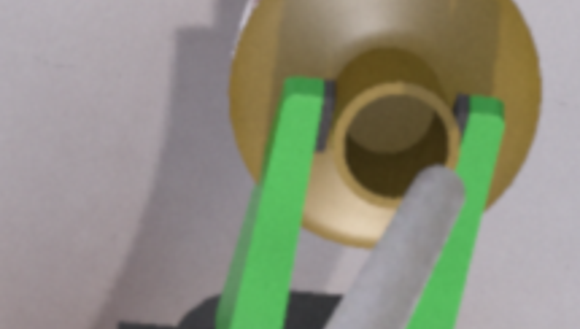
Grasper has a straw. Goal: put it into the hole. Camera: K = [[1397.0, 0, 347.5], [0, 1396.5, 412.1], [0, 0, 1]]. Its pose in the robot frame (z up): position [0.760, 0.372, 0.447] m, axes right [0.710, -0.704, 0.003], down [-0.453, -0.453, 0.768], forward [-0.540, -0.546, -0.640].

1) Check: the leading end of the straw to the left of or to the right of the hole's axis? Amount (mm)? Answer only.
right, 5 mm
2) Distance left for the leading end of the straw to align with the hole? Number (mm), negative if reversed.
5
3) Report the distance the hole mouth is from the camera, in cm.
23.0 cm
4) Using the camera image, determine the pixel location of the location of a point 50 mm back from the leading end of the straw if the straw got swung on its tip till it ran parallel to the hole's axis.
(473, 306)
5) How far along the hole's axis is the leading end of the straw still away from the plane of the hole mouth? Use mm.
Hard to tell when looking along the axis: roughly 8 to 32 mm. A side view would settle it.
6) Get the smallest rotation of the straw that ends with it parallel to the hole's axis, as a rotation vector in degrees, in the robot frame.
[8, 9, -6]
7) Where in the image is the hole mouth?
(396, 147)
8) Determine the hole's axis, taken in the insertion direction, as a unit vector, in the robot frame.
[-0.32, -0.29, -0.90]
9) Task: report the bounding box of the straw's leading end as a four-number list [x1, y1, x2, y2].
[411, 166, 465, 219]
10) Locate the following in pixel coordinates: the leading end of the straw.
(438, 193)
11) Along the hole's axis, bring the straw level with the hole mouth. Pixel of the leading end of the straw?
(432, 172)
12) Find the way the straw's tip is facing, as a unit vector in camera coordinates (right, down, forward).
[0.21, -0.42, 0.88]
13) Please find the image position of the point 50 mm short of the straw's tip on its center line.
(377, 307)
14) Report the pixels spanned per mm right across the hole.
6.2
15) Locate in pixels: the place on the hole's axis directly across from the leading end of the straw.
(400, 166)
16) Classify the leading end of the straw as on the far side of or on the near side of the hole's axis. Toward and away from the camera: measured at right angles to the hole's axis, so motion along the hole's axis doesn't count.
far side
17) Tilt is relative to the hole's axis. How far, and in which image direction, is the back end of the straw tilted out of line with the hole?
13° to the left
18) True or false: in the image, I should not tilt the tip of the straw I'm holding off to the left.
False
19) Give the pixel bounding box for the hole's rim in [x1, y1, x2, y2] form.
[343, 94, 449, 198]
